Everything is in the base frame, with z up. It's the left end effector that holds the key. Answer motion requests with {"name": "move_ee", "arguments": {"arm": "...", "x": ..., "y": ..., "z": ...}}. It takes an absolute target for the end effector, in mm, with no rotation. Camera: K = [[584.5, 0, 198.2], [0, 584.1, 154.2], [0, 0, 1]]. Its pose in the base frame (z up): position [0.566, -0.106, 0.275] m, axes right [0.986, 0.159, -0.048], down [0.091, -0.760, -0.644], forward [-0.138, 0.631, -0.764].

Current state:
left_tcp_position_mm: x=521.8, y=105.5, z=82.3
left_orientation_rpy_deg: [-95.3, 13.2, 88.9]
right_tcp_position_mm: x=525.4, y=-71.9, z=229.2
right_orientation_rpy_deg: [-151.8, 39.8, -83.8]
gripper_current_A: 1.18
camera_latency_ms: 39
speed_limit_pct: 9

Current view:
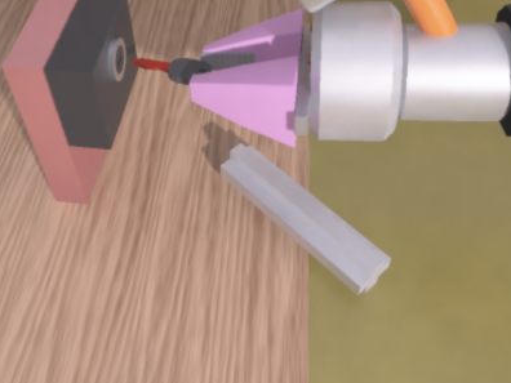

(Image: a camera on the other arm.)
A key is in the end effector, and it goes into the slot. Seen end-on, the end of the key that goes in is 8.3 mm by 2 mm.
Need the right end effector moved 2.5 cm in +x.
{"name": "move_ee", "arguments": {"arm": "right", "x": 550.4, "y": -71.9, "z": 229.2}}
